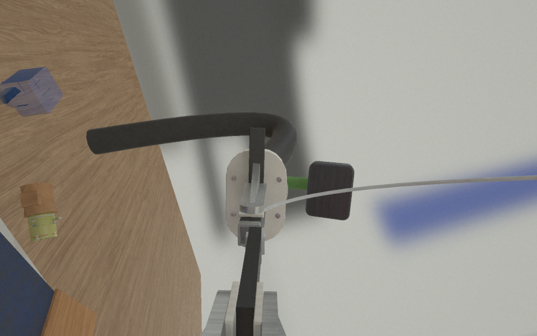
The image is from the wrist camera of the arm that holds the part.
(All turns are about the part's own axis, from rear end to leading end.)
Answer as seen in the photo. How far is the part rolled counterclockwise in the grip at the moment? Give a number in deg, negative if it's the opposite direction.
0
